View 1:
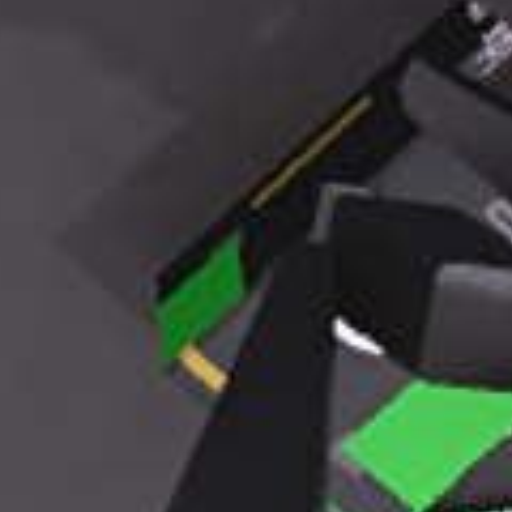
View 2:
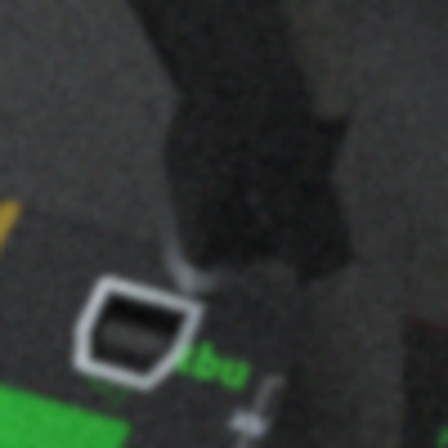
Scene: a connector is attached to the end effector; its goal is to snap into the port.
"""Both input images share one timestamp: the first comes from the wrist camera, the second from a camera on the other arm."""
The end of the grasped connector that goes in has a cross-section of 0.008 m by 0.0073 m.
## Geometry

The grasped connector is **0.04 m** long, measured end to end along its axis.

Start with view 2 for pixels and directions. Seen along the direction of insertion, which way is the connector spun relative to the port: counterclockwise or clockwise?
It's spun counterclockwise.
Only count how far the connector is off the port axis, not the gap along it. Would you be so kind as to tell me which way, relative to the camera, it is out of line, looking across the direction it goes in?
Away from the camera
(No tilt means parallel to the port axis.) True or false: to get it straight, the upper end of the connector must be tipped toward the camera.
False
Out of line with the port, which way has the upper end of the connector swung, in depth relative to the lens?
Toward the lens
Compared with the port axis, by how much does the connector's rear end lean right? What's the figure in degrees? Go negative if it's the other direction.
14
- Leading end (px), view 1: x=349, y=226
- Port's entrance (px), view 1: x=381, y=302
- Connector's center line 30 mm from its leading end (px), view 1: x=456, y=301
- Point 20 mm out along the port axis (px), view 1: x=406, y=400
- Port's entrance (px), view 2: x=133, y=334
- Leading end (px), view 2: x=206, y=257
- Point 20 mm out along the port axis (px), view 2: x=102, y=222
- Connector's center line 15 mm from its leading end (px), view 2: x=232, y=187
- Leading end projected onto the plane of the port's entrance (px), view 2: x=208, y=266
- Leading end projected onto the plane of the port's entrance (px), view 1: x=347, y=218
